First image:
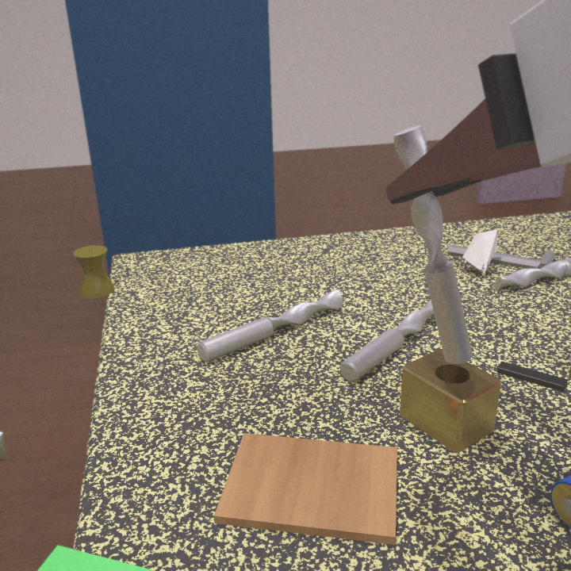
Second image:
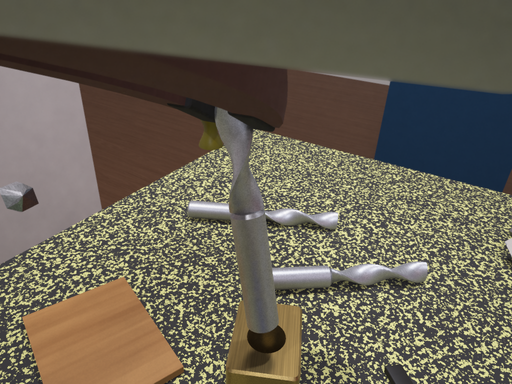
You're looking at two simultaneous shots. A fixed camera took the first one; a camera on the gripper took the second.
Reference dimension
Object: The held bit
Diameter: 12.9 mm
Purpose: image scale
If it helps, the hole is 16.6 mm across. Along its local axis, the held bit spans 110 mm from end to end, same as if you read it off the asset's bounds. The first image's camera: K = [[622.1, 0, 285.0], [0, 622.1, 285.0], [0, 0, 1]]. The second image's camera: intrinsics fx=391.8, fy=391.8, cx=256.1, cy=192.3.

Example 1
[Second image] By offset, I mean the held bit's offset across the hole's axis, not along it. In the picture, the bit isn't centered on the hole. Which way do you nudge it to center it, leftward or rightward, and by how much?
Rightward, 2 mm

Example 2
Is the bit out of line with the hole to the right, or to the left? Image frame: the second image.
left

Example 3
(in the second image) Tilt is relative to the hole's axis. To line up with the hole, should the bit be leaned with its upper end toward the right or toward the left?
Its upper end should be leaned toward the right.

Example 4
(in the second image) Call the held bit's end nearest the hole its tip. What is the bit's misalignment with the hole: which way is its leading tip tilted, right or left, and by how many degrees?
Right, 10 degrees

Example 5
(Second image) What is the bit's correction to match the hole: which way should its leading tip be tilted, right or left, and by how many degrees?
Left, 10 degrees

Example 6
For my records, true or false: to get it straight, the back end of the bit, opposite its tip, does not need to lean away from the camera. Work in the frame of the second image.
True

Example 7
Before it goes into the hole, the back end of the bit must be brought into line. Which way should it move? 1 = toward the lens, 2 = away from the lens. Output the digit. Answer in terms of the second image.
1

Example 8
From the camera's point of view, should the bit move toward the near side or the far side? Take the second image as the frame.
Toward the far side.

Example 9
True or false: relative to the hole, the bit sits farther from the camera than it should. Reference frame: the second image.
False
